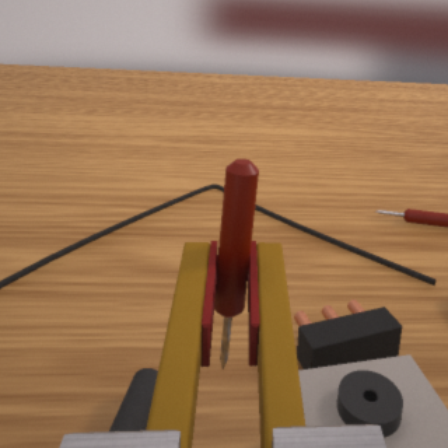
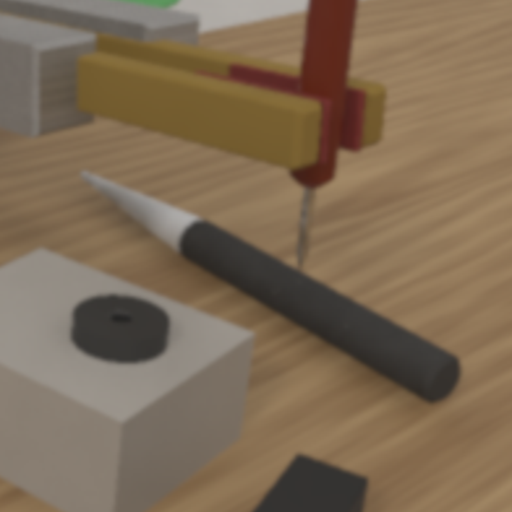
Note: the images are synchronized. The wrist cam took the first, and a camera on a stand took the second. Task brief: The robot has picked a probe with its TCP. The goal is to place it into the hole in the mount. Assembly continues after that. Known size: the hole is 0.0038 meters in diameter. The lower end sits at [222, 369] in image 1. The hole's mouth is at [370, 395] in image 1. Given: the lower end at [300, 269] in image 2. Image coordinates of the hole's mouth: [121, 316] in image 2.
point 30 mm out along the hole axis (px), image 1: [382, 295]
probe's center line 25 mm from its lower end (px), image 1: [230, 288]
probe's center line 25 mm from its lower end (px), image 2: [315, 147]
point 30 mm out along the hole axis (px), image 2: [135, 156]
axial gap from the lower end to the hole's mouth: 1 mm
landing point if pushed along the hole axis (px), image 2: [299, 275]
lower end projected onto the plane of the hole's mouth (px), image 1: [222, 373]

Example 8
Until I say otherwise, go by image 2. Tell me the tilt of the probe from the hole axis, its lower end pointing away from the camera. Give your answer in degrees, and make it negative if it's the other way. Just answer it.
2

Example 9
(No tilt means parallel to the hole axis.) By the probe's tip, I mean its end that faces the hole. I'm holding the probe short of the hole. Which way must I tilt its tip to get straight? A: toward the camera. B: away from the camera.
A

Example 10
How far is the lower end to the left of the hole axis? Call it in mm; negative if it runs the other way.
-31

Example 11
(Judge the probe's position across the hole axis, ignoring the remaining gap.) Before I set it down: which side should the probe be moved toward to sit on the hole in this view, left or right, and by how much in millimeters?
Left, 31 millimeters

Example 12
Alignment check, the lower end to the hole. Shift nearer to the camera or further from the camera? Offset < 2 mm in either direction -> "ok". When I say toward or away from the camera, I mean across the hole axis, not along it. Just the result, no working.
nearer

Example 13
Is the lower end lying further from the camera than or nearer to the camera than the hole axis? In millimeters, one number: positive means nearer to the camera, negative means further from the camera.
-26

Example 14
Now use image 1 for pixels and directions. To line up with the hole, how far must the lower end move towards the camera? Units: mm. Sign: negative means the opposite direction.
1
